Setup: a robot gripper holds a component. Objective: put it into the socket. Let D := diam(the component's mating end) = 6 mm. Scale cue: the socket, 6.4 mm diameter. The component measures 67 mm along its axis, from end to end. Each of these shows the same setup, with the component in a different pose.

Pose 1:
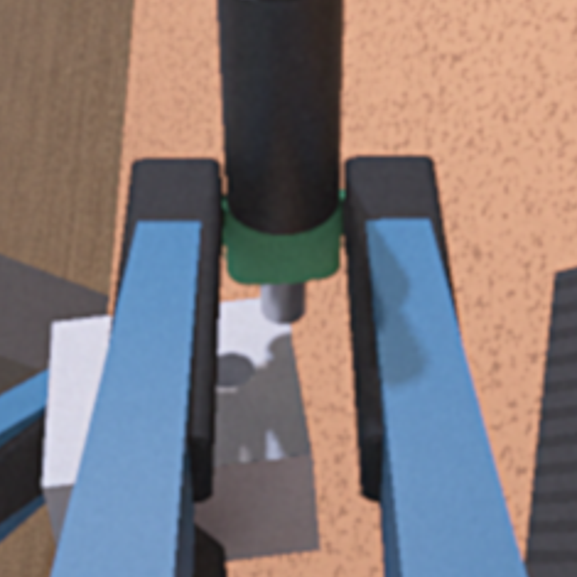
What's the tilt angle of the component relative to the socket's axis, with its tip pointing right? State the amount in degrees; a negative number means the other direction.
-3
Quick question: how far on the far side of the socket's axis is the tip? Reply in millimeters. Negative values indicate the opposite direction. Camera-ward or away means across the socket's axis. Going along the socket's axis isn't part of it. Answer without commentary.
6
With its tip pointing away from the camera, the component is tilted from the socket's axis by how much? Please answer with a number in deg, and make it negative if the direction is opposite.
7
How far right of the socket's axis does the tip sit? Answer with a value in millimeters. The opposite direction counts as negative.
8
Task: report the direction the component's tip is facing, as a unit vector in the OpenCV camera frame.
[0.03, 0.79, 0.61]

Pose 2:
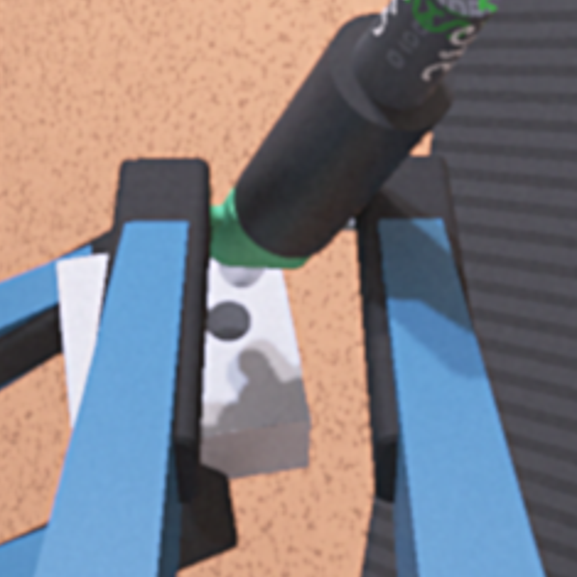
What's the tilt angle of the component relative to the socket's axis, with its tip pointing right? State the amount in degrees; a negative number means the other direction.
-18
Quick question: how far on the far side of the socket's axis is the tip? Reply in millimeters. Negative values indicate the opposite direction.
1
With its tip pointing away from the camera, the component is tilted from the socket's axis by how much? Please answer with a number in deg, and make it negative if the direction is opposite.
7
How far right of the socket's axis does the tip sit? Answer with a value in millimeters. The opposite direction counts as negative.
2
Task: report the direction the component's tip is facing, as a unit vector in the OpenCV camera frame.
[-0.30, 0.48, 0.82]

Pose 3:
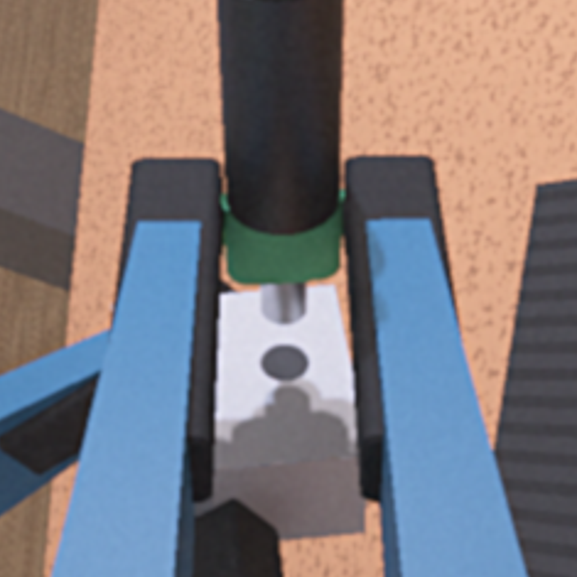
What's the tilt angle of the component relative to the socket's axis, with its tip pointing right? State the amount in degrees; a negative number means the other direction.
0
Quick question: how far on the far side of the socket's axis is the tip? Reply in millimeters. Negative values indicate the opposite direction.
0
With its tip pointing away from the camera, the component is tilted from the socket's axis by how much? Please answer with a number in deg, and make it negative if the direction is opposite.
0
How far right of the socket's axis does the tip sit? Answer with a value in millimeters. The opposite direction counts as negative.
0
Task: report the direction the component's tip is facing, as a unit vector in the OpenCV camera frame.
[0.03, 0.79, 0.61]

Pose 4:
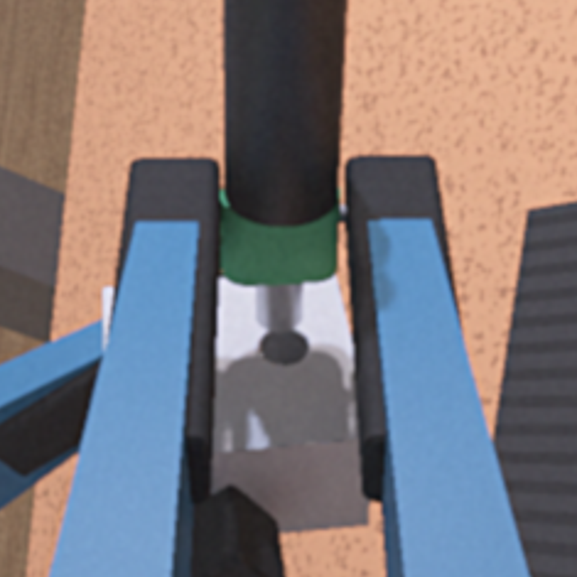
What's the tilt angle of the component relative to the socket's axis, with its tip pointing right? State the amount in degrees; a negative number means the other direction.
-1
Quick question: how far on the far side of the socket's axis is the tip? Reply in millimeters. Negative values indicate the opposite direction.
2
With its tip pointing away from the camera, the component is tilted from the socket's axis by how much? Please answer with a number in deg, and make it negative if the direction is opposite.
-4
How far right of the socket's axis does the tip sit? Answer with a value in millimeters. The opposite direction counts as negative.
-1
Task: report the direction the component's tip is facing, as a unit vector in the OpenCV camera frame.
[0.00, 0.85, 0.52]

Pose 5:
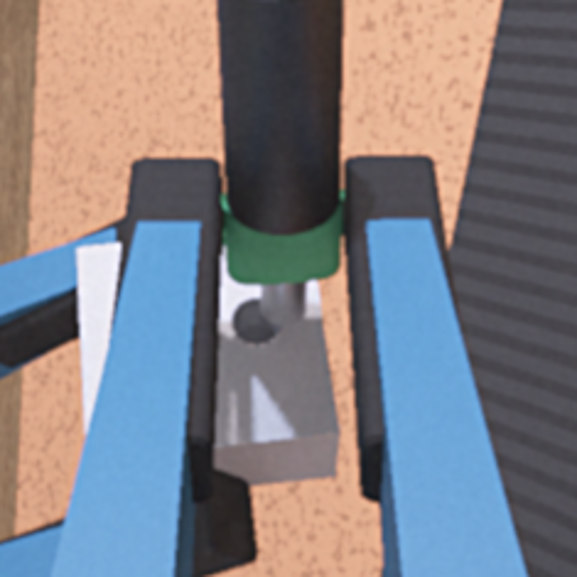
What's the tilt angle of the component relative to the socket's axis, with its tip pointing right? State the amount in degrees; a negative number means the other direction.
1
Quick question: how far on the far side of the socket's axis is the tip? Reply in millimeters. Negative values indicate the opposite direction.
0
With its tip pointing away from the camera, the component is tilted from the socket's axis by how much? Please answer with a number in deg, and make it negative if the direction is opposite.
-18
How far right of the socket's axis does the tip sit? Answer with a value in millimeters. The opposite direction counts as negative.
4
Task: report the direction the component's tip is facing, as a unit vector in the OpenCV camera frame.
[0.03, 0.79, 0.61]

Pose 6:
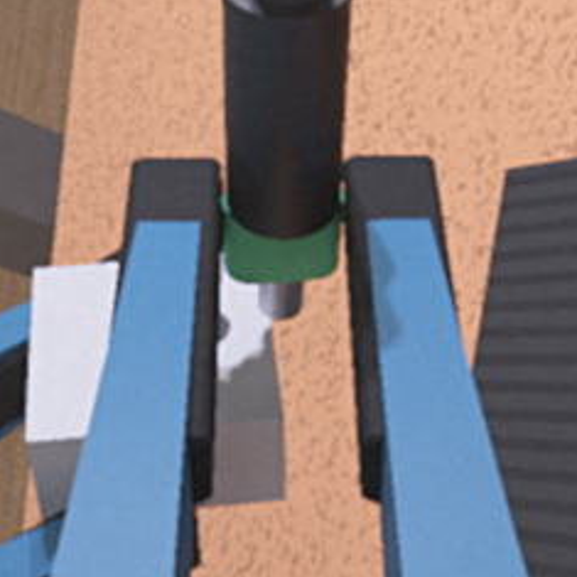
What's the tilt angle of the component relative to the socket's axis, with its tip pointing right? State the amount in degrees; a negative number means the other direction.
-1
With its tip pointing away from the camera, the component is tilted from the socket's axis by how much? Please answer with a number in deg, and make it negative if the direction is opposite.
4
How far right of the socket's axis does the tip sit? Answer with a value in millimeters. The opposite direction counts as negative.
10
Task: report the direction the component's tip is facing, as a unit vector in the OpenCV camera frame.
[0.01, 0.75, 0.66]

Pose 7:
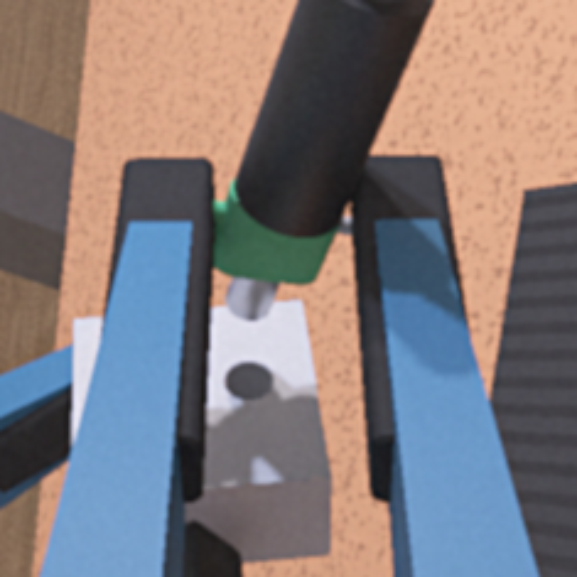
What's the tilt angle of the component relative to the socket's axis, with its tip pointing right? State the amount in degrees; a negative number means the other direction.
-17
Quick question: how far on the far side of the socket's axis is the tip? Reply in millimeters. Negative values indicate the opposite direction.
4
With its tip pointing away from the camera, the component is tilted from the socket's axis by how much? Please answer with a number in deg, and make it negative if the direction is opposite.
1
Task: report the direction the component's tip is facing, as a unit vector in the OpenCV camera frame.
[-0.26, 0.75, 0.60]
